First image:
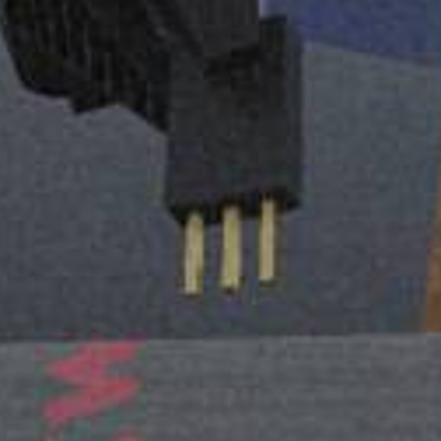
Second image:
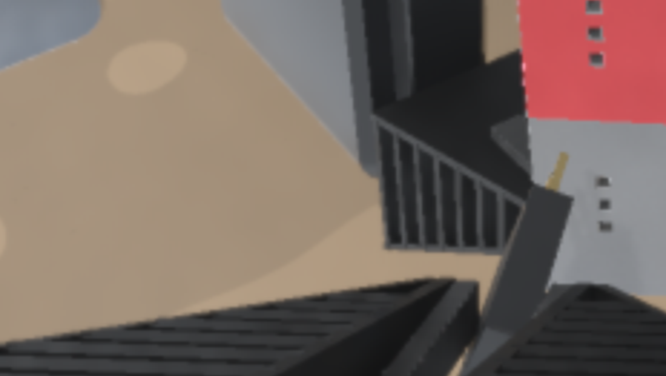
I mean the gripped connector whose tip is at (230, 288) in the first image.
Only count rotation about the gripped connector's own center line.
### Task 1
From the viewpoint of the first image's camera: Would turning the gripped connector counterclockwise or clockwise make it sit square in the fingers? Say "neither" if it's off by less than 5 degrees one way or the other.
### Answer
Clockwise
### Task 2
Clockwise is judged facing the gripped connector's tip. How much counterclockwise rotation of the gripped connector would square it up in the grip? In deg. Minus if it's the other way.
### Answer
-23
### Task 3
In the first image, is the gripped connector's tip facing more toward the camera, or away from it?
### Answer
Toward
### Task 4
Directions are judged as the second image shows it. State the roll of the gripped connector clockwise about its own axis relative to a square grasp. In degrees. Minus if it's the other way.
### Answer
23
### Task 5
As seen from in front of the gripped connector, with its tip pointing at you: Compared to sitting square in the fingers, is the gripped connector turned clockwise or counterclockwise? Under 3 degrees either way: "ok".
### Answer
Counterclockwise
